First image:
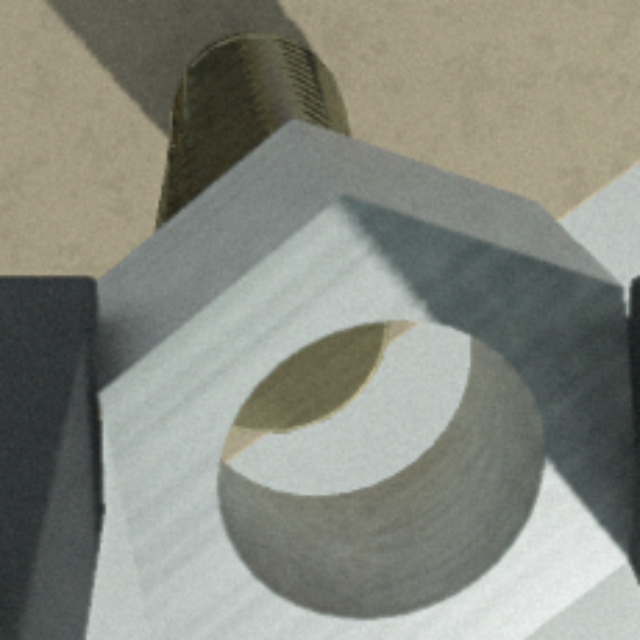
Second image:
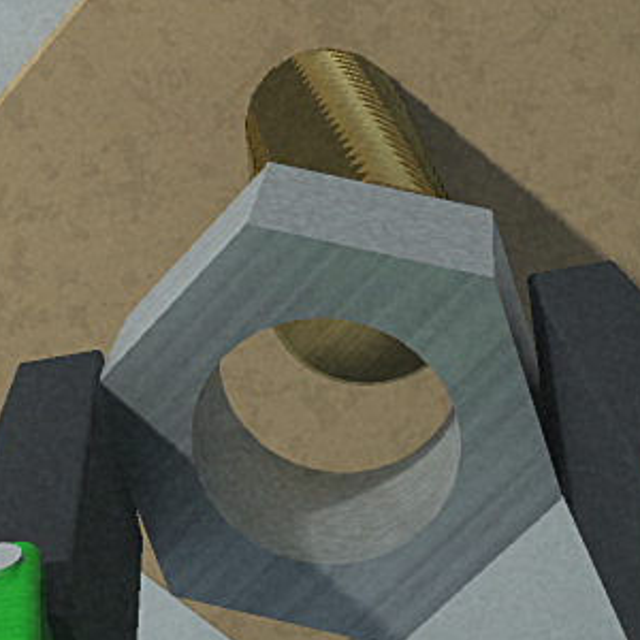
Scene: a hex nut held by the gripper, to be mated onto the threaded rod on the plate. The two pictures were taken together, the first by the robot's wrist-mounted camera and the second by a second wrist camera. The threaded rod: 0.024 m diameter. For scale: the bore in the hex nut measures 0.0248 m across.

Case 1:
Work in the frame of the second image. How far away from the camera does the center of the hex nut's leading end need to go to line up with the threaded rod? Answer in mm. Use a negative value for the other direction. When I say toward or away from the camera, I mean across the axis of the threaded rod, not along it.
-2

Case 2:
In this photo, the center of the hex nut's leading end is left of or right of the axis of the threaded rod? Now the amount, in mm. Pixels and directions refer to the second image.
Left, 5 mm

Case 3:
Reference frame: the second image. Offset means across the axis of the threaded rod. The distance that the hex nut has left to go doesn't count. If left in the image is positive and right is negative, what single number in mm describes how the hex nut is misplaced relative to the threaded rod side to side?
+5 mm

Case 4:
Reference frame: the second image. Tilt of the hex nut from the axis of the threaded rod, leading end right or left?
Right

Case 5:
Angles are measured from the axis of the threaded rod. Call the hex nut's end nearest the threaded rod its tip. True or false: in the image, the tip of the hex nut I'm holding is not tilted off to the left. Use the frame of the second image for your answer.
True
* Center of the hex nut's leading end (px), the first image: (329, 366)
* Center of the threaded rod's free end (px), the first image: (268, 325)
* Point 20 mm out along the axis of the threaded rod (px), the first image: (273, 416)
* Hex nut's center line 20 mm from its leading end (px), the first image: (382, 473)
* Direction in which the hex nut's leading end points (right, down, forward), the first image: [-0.14, -0.38, 0.91]
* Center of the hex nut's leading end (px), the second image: (339, 362)
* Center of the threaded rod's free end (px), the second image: (370, 289)
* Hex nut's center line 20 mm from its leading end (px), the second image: (324, 442)
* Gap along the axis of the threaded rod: 14 mm
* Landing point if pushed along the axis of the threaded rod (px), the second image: (329, 315)
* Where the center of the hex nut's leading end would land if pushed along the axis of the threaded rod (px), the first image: (321, 304)
